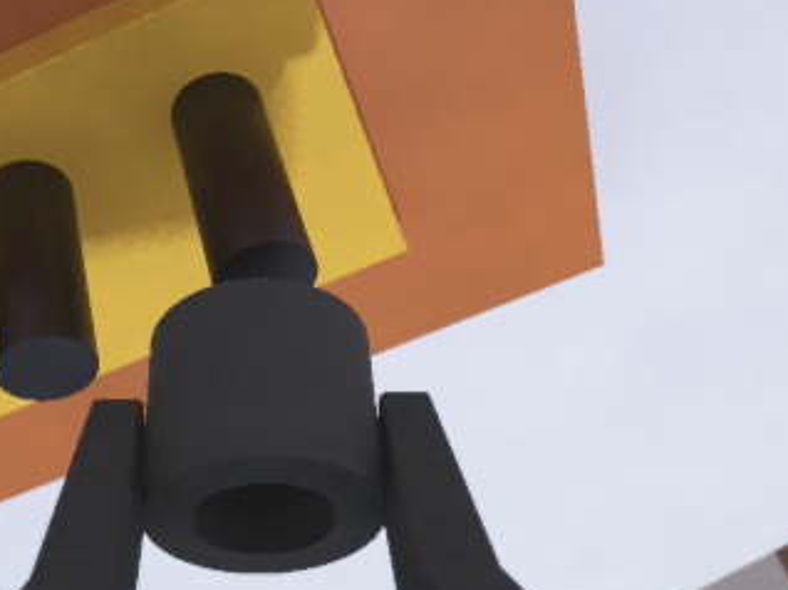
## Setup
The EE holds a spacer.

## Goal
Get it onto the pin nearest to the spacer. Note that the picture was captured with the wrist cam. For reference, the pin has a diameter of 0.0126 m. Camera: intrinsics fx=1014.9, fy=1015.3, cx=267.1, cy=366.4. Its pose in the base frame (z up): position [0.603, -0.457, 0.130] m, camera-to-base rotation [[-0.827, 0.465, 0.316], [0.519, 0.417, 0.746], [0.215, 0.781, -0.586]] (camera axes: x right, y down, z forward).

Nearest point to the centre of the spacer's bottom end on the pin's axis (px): (282, 335)
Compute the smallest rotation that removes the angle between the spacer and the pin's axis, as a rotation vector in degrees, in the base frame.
[-6, -9, 0]
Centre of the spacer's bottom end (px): (259, 349)
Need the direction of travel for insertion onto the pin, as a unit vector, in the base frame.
[0.00, 0.00, -1.00]
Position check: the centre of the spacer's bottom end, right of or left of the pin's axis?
Left
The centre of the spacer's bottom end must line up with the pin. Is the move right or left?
Right
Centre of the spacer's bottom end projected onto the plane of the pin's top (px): (244, 293)
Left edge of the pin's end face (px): (214, 294)
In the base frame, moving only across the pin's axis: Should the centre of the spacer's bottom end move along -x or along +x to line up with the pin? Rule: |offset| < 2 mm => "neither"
-x
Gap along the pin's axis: 8.5 mm
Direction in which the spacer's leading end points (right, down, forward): [-0.02, -0.80, 0.60]
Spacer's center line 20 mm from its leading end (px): (263, 506)
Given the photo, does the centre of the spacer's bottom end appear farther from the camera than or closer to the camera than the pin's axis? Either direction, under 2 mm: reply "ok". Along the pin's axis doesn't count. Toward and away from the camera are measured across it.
ok
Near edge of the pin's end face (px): (256, 244)
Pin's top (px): (266, 279)
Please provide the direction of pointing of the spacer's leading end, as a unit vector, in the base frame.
[-0.16, 0.10, -0.98]
